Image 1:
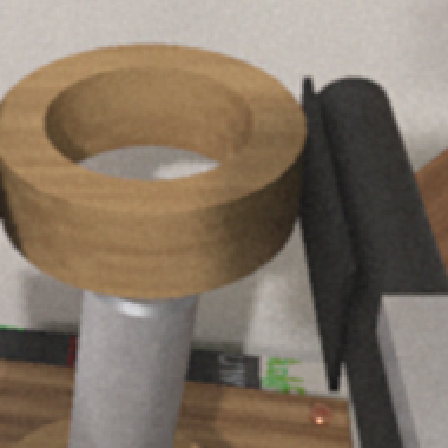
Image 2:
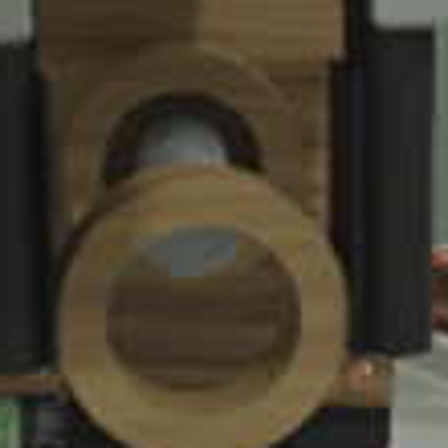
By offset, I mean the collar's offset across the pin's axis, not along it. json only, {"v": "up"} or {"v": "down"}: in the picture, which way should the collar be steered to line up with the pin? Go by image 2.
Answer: {"v": "up"}
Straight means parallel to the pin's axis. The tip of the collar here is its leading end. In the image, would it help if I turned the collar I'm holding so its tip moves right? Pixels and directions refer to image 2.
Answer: Yes
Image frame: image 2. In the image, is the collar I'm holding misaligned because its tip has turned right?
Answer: No
